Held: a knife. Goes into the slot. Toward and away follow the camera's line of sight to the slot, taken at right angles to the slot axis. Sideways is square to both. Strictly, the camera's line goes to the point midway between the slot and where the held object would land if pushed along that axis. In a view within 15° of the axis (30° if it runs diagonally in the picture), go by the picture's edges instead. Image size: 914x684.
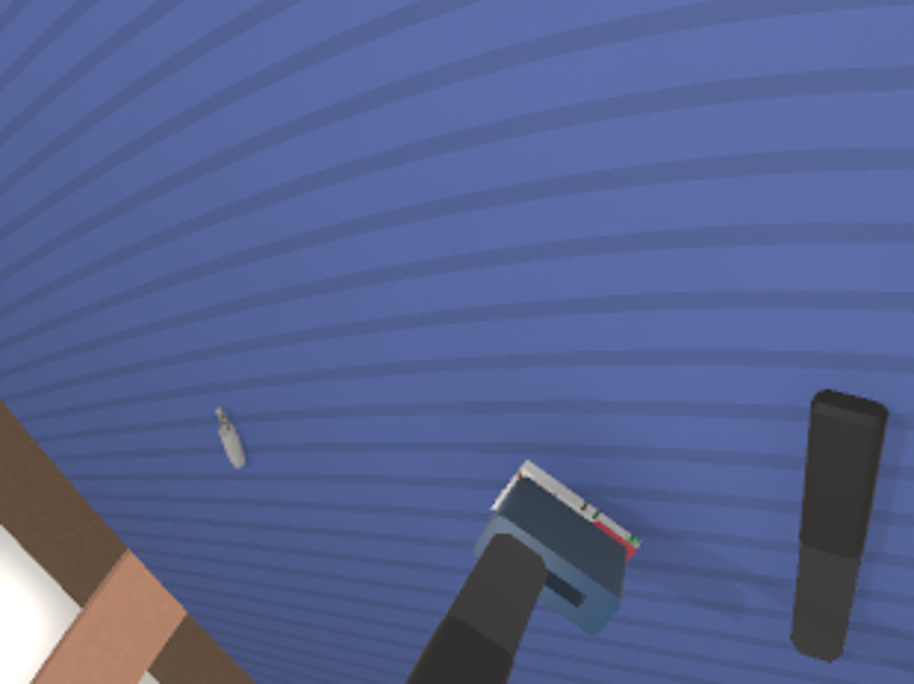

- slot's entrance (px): (552, 581)
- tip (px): (524, 545)
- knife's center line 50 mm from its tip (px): (488, 618)
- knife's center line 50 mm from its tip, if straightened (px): (495, 612)
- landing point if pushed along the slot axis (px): (524, 545)
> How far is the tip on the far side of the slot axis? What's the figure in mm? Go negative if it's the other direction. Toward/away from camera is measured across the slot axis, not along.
-8.1
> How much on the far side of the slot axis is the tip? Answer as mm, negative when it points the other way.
-8.1
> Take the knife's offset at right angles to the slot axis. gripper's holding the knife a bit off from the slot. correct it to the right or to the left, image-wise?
to the right
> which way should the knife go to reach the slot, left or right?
right
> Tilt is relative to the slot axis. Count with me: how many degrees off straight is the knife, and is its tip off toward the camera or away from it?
3 degrees, toward the camera.
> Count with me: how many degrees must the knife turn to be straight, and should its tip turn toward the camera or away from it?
3 degrees, away from the camera.
